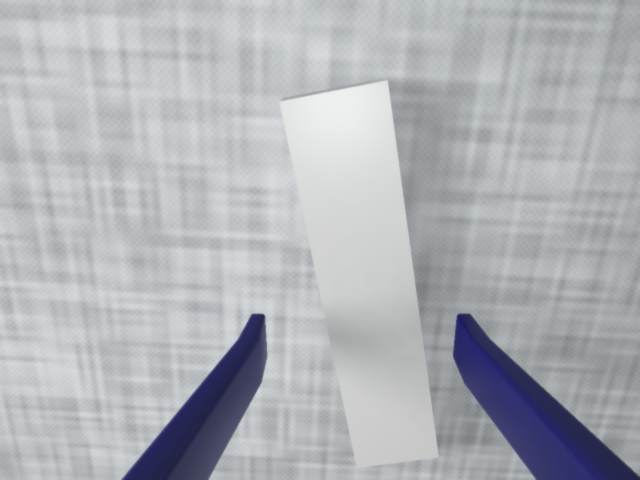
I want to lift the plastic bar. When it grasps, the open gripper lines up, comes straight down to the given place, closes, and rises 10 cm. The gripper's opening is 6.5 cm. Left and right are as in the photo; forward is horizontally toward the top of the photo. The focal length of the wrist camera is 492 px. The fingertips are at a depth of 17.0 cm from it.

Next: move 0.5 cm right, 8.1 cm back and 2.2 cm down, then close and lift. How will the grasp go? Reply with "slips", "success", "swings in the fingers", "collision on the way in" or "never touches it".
never touches it

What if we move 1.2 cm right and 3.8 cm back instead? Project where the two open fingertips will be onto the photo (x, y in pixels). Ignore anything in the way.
[303, 424] and [478, 425]

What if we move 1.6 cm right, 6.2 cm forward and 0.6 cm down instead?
[311, 156] and [521, 154]

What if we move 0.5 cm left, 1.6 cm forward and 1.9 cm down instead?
[257, 271] and [433, 270]
